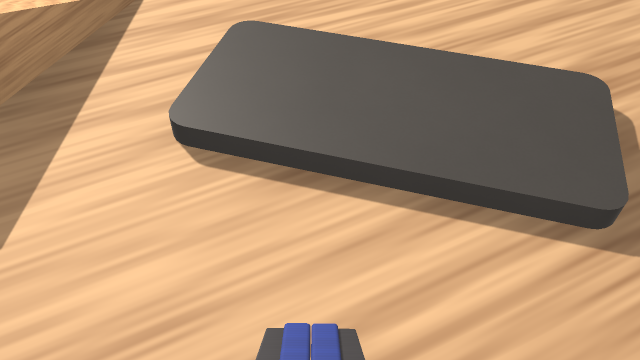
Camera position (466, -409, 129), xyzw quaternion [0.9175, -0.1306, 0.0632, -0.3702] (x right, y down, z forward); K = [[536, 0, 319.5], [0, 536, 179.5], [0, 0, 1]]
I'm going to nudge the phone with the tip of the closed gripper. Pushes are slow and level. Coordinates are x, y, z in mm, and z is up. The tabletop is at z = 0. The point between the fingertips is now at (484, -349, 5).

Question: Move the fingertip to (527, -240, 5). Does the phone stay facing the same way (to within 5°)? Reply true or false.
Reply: false

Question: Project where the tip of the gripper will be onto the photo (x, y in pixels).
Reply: (340, 73)

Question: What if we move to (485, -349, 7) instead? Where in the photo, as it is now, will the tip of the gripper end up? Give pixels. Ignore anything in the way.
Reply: (315, 340)
